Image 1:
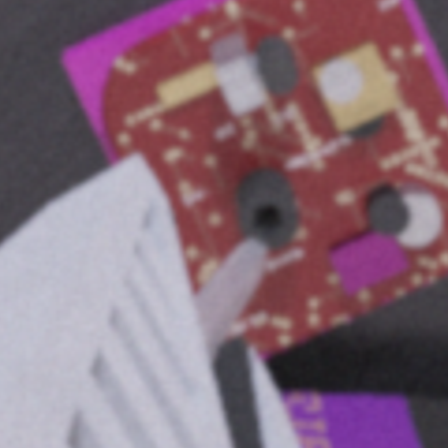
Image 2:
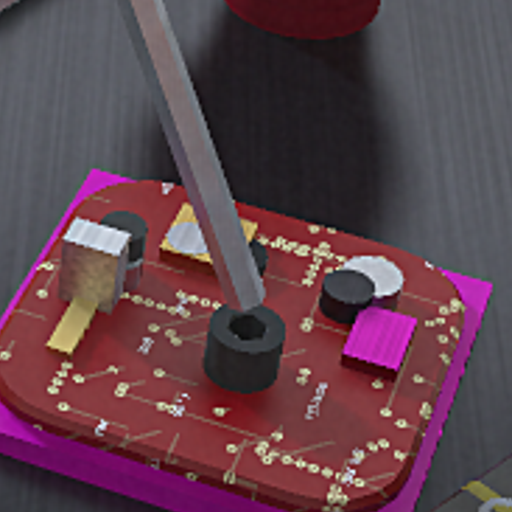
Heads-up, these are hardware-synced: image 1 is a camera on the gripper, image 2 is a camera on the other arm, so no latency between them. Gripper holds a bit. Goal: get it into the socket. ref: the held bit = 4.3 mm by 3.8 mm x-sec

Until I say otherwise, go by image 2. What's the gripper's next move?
Swing the bit's back end 25° to the right and 6° nearer to the camera, pivoting on its tip. Twist it 5° clockwise, as seen from its back end. Shift the bit 3.2 mm further from the camera. Then push it straight in.
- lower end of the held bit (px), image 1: (252, 256)
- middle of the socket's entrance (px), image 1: (269, 220)
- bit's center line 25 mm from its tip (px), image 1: (235, 280)
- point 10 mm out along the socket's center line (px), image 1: (277, 261)
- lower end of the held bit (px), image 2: (247, 302)
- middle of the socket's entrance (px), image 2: (247, 326)
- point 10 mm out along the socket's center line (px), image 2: (260, 258)
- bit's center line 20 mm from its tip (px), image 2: (192, 147)
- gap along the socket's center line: 6.3 mm
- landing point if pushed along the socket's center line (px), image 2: (240, 344)
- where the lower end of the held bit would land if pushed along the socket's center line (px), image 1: (248, 230)
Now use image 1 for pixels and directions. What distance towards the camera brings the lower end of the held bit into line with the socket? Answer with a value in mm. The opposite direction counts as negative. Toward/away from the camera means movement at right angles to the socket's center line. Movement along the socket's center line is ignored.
0.9
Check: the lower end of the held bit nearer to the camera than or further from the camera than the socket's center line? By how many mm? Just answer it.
further, 0.9 mm
